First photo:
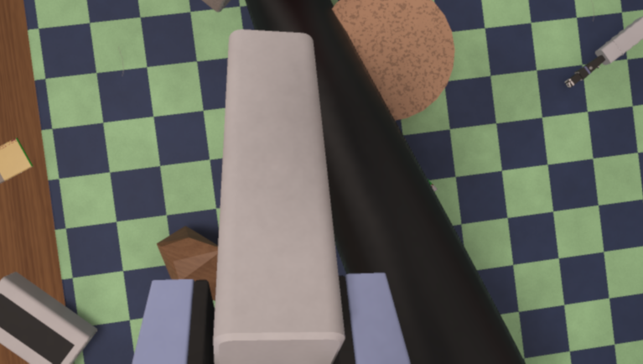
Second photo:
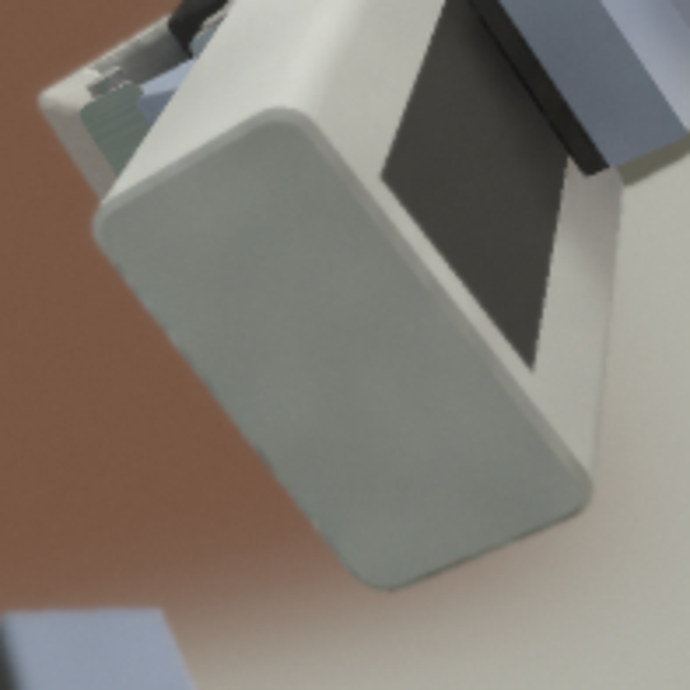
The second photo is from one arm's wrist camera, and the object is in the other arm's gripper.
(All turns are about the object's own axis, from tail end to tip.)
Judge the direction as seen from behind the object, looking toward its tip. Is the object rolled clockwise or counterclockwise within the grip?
clockwise
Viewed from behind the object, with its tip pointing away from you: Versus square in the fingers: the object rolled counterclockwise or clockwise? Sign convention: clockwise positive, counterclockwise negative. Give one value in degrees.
4
